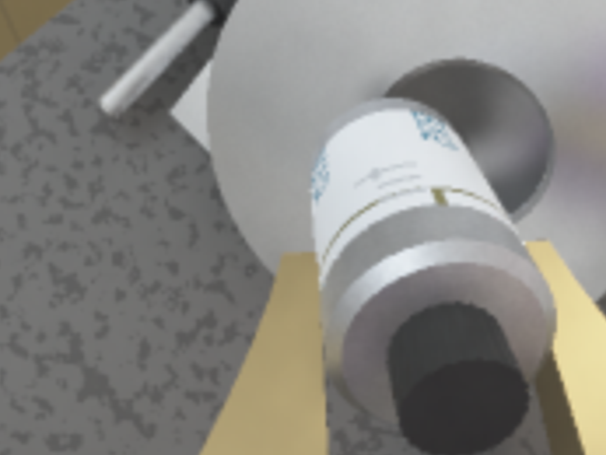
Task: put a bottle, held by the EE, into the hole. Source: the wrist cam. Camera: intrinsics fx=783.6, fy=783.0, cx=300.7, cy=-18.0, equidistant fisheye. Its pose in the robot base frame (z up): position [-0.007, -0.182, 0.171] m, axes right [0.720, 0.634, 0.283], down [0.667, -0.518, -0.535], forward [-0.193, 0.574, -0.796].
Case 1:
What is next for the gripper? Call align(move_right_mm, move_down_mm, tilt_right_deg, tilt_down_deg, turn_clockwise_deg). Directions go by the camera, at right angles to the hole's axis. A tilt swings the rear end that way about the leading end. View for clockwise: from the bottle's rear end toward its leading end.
align(13.1, -2.7, -23, 0, 0)

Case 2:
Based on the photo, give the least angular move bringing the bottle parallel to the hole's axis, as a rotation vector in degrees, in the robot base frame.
[14, -10, -15]

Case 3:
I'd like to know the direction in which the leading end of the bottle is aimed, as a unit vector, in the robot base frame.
[-0.31, 0.63, -0.71]

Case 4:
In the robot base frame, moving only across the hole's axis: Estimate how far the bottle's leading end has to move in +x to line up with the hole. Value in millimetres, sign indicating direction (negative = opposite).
+8.4
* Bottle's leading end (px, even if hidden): [386, 168]
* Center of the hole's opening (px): [460, 151]
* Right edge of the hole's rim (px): [547, 159]
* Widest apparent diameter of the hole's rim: 173 px
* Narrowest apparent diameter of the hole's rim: 161 px
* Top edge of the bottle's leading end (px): [389, 105]
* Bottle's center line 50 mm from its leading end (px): [431, 304]
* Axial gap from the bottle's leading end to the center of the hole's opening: 6.7 mm
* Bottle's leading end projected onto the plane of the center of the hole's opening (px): [396, 156]
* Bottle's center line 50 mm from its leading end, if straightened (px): [287, 292]
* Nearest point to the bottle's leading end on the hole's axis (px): [453, 163]
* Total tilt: 23°
